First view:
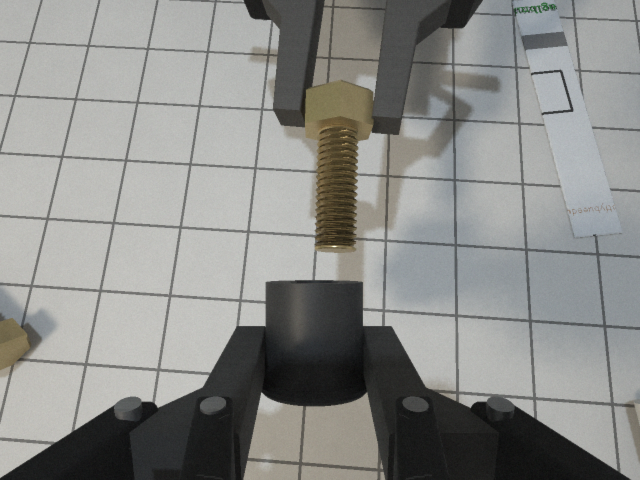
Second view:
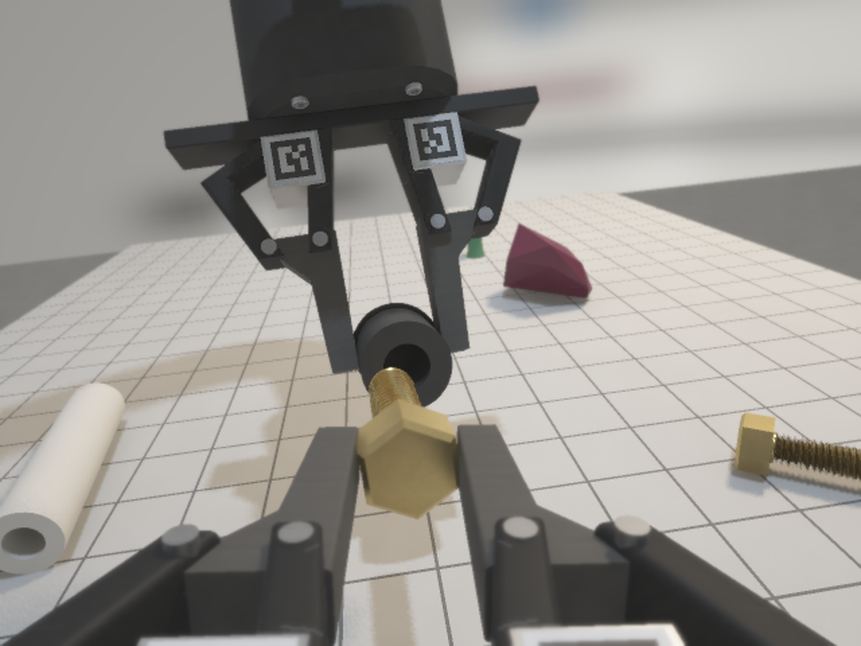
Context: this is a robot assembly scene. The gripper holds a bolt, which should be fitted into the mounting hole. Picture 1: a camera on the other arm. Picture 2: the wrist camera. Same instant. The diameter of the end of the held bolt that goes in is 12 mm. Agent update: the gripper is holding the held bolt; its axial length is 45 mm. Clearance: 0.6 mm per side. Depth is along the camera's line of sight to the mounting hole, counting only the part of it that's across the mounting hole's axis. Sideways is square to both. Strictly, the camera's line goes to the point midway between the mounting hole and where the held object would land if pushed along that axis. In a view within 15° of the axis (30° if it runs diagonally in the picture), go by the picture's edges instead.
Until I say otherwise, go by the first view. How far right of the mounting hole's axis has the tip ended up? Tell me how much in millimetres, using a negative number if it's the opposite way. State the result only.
5.7
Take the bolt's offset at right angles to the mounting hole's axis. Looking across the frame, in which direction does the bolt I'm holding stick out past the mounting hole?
To the right.
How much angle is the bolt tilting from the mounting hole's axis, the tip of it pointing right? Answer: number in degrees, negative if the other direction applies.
-2
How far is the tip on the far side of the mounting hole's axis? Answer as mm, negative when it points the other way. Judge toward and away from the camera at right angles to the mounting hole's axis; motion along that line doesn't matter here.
2.8
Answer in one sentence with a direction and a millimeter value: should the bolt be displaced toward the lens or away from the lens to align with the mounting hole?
It should be displaced 2.8 mm toward the lens.
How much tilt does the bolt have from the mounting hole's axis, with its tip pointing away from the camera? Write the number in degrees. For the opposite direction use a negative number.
-5
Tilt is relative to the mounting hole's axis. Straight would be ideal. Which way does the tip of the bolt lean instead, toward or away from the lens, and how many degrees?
Toward the lens, 5°
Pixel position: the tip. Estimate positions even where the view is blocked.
[335, 250]
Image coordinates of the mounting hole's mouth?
[314, 281]
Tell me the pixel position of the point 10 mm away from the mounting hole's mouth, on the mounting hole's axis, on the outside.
[314, 244]
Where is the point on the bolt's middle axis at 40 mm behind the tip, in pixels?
[338, 112]
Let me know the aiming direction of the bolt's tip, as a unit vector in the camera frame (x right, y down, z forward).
[-0.03, 0.99, -0.15]
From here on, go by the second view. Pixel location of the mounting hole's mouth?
[407, 366]
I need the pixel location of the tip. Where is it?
[391, 388]
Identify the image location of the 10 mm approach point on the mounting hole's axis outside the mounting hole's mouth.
[412, 376]
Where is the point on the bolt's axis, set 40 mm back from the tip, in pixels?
[408, 460]
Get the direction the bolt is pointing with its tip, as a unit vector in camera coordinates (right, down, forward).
[-0.14, -0.23, 0.96]
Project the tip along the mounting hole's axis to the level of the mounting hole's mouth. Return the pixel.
[388, 379]
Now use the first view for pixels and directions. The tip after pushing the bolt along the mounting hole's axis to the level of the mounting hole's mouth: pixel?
[335, 281]
